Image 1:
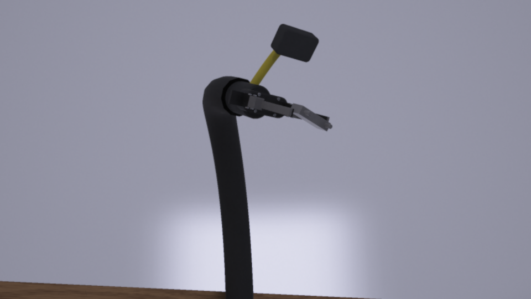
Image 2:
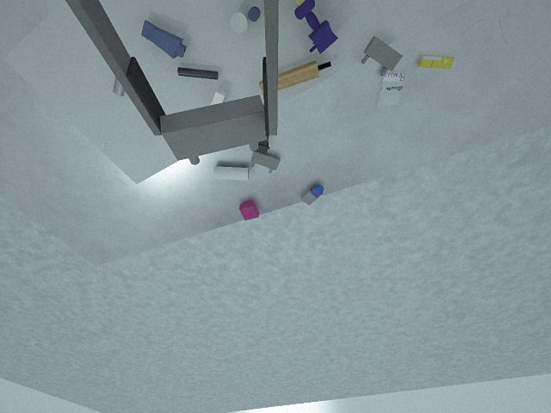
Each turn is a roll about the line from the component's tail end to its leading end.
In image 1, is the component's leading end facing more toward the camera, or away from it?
toward

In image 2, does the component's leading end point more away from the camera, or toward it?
away

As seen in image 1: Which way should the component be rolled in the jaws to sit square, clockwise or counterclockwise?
counterclockwise

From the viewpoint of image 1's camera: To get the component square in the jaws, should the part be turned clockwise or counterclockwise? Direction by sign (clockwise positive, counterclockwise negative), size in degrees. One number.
-16
